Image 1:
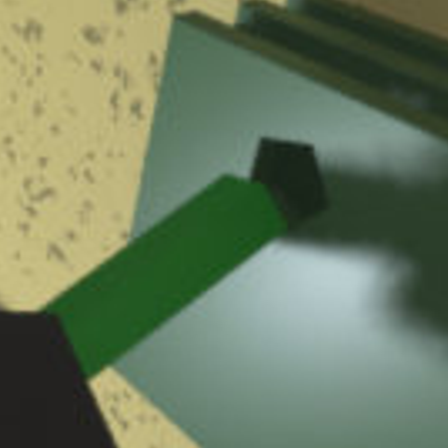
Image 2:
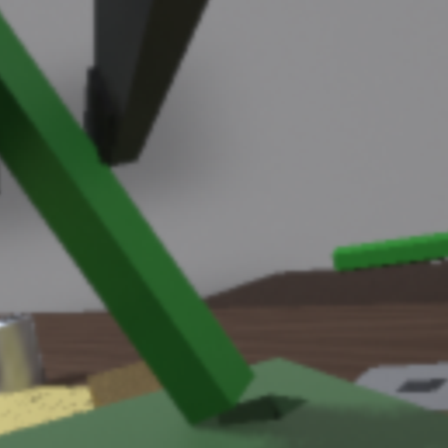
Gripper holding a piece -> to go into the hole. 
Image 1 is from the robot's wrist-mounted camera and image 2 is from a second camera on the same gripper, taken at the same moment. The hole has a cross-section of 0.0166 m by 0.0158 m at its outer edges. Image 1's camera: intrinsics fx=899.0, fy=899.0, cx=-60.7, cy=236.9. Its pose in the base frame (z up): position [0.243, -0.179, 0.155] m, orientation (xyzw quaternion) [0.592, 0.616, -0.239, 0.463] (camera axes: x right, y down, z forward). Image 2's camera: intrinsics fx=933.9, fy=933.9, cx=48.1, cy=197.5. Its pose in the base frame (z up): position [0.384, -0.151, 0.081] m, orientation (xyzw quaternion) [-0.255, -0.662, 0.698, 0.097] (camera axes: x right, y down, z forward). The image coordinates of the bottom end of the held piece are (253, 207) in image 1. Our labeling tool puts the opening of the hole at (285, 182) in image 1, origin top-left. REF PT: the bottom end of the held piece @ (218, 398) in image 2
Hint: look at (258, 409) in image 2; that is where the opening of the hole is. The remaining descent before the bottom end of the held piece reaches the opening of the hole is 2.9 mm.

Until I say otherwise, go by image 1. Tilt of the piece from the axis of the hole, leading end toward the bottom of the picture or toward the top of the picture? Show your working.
Leading end at (253, 207)
30 mm back along its center line: (117, 309)
If it were straight, that would be at (117, 254)
The difference has a component of 54.1 px toward the bottom of the picture
At about 6.41 px/mm, that's 54.1 / 6.41 = 8.4 mm
Its back end leans asin(8.4 / 30) = 16° that way, so its leading end points toward the top of the picture
=> Up

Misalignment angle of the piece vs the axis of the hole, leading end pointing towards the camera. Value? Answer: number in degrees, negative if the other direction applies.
16

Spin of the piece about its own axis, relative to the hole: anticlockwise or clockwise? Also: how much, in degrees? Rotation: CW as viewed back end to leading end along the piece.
1° clockwise

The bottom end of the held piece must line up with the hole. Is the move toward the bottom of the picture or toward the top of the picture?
Up

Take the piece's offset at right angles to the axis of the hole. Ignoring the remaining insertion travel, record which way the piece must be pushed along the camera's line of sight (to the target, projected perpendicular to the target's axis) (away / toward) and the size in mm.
Toward, 5.7 mm

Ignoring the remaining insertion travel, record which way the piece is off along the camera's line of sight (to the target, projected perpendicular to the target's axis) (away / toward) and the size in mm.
Away, 5.7 mm

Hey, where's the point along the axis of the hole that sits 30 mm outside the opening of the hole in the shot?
(149, 227)

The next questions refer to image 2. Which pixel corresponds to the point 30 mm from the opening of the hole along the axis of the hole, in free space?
(218, 236)

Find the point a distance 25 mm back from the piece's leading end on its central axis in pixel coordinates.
(135, 280)

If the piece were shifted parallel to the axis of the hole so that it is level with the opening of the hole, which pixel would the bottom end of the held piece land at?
(222, 414)

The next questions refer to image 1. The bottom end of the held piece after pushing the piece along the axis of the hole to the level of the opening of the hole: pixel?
(265, 203)

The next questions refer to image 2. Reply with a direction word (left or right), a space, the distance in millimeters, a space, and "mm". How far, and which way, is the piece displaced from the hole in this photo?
left 6.1 mm
